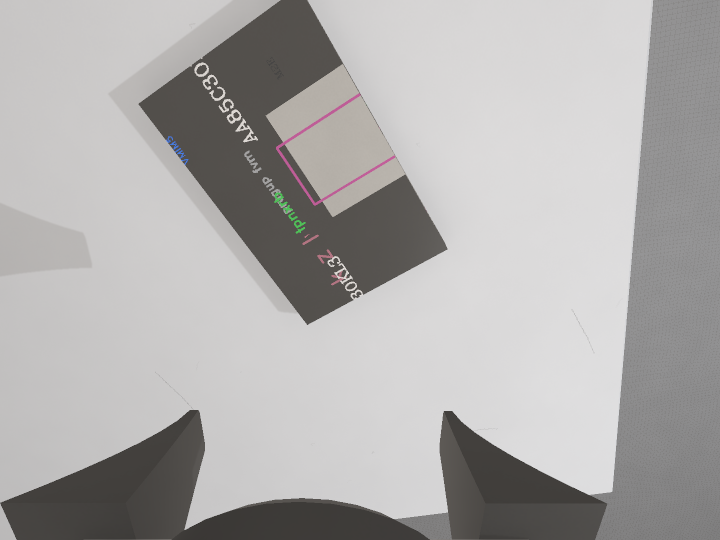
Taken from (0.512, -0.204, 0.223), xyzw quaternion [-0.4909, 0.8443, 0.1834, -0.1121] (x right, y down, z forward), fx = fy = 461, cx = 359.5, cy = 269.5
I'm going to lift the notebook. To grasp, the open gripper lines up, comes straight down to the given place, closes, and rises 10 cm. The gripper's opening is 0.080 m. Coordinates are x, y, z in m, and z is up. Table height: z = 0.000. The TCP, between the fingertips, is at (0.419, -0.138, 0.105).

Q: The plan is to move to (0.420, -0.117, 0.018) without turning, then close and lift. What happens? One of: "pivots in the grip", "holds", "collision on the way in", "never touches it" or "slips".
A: never touches it

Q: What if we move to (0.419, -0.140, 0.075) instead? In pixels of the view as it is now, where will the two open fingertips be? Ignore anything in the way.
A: (229, 370) and (432, 371)

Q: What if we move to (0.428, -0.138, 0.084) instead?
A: (203, 369) and (419, 370)

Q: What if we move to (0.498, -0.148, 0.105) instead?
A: (47, 220) and (347, 223)

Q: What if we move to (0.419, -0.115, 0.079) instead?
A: (174, 403) and (376, 404)
